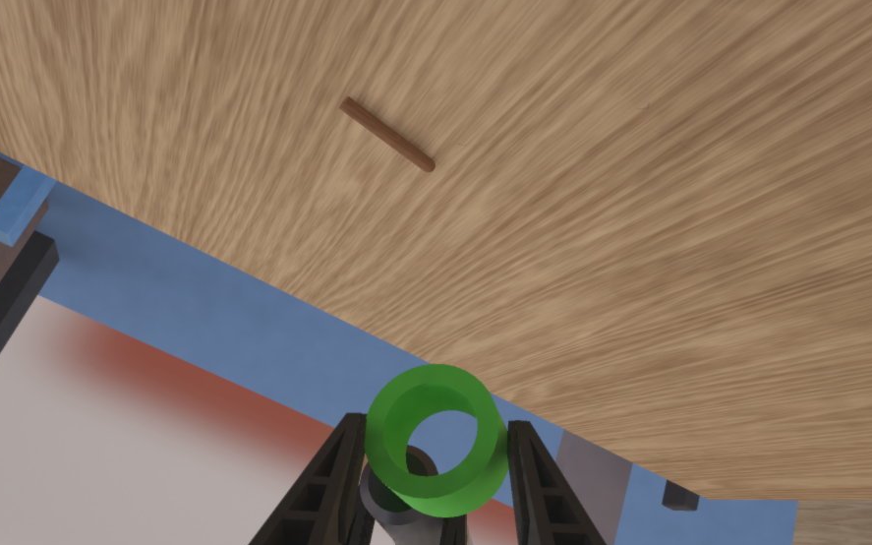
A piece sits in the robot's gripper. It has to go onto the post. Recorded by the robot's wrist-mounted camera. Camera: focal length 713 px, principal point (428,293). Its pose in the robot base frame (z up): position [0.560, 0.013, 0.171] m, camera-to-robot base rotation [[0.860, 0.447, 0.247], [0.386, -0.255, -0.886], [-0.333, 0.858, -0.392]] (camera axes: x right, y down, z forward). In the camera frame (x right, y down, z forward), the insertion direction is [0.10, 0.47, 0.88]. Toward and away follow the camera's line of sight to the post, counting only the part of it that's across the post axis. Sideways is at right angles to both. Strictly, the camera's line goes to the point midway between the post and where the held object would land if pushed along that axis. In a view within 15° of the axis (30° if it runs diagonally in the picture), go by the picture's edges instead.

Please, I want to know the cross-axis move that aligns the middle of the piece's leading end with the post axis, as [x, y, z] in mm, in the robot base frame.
[-7.1, -4.0, 7.3]

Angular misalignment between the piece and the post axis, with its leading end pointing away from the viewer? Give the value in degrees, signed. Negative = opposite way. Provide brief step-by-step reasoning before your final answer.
If it were straight, the piece would be seen about 16° from end-on
It's seen about 21° from end-on
Its tail end leans 21 - 16 = 5° away from the viewer, so its leading end points toward the viewer
Answer: -5

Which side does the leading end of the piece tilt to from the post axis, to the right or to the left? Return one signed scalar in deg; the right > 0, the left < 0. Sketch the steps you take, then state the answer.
Leading end at (448,452)
10 mm back along its center line: (435,436)
If it were straight, that would be at (443,437)
The difference has a component of 6.9 px to the left
At about 5.62 px/mm, that's 6.9 / 5.62 = 1.2 mm
Its tail end leans asin(1.2 / 10) = 7° that way, so its leading end points to the right
Answer: +7
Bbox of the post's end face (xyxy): [367, 451, 428, 512]
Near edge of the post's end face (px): (409,509)
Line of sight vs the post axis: 16°
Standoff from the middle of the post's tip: 4.2 mm
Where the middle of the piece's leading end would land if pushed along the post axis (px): (449,458)
